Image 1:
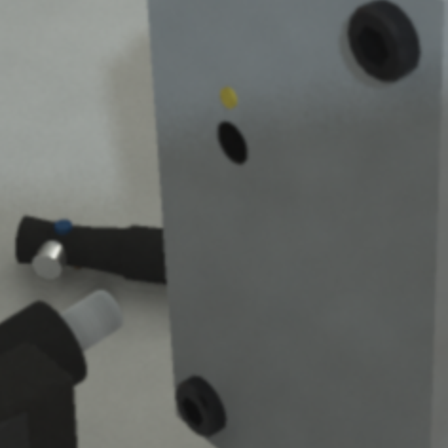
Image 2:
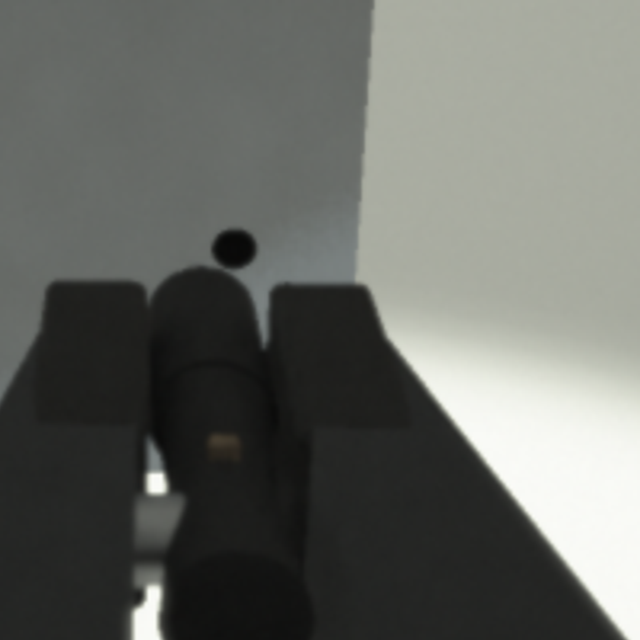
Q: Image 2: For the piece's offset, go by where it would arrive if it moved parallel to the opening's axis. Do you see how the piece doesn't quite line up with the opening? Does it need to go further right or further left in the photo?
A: It needs to go further right.

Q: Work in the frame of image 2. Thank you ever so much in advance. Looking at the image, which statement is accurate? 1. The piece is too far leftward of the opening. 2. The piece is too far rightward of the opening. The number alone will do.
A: 1

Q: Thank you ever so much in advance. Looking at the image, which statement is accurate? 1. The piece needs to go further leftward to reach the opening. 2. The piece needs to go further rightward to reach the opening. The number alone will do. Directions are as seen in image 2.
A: 2

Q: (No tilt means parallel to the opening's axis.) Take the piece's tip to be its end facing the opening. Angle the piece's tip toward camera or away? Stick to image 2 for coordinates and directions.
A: toward

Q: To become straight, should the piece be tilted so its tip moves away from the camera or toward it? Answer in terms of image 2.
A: It should be tilted so its tip moves toward the camera.

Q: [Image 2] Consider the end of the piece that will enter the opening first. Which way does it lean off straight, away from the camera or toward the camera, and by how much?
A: Away from the camera, 5°

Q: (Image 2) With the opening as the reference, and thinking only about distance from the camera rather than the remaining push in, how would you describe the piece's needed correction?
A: Further from the camera
